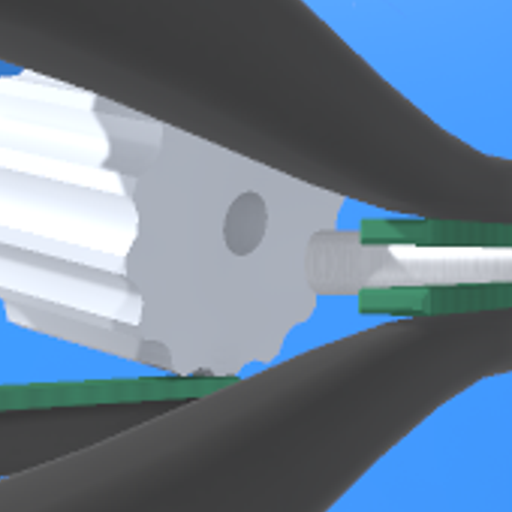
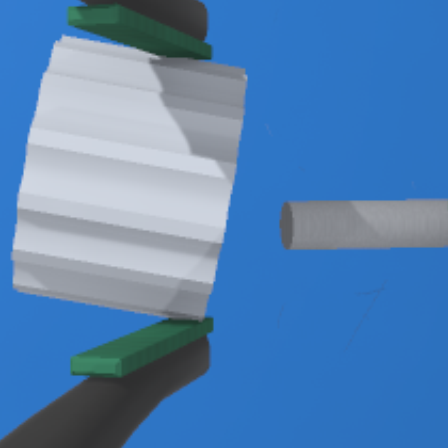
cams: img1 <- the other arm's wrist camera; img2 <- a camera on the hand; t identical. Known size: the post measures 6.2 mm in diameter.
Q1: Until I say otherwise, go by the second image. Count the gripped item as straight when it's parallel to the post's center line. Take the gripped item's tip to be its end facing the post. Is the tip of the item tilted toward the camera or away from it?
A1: toward
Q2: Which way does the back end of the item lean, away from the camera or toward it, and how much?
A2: Away from the camera, 8 degrees.
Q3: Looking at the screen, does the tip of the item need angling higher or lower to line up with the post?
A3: Higher
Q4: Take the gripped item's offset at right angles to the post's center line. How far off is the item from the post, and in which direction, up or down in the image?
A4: 3.8 mm up
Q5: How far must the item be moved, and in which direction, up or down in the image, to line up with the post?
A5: 3.8 mm down
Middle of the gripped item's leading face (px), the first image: [245, 223]
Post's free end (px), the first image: [319, 262]
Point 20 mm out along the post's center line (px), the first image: [144, 261]
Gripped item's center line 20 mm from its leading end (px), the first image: [100, 189]
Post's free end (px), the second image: [286, 225]
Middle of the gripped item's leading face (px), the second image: [221, 196]
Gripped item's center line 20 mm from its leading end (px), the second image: [63, 168]
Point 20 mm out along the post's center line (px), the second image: [129, 228]
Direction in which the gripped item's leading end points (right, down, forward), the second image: [0.98, 0.18, 0.03]
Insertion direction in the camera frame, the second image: [0.98, -0.01, 0.19]
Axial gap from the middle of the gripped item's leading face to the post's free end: 8.3 mm
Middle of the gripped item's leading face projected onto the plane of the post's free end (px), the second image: [286, 195]
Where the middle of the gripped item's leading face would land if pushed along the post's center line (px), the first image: [320, 223]
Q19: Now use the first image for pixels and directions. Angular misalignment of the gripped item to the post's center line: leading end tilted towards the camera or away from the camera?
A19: Towards
